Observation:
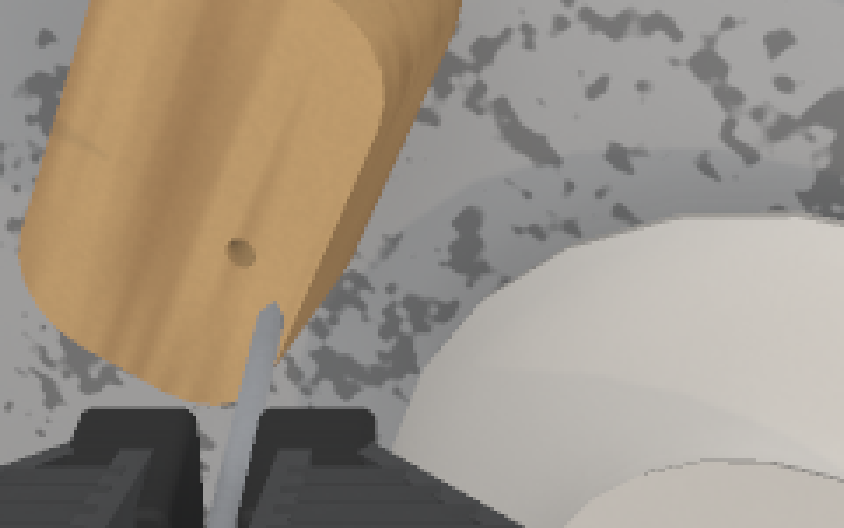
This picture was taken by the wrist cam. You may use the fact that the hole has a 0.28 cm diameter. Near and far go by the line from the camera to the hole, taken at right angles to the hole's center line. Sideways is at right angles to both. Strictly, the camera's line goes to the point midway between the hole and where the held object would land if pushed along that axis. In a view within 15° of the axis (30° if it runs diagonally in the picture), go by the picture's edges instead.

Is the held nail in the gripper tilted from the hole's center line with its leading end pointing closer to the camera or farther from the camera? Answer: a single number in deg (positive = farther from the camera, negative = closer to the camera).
18
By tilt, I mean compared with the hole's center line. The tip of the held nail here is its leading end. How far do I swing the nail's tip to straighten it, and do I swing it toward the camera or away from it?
18°, toward the camera
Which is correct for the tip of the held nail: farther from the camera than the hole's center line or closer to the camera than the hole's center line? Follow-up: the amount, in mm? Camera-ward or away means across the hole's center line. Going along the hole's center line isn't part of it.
5.4 mm closer
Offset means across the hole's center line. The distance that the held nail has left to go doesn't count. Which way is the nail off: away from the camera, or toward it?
toward
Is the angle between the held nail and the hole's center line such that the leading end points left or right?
Left
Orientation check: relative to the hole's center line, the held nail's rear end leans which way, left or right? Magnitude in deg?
9 degrees right
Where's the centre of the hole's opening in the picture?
[240, 253]
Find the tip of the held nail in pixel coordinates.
[274, 303]
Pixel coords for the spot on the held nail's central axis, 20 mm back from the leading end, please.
[248, 414]
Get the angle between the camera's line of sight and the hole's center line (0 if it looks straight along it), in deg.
40
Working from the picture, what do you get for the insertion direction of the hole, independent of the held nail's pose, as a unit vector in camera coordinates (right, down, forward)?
[0.31, -0.59, 0.75]
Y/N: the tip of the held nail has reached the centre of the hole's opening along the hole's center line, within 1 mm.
No
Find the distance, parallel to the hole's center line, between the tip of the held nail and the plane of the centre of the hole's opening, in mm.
8.8 mm
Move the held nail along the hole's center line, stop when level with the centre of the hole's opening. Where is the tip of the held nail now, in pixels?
[314, 249]
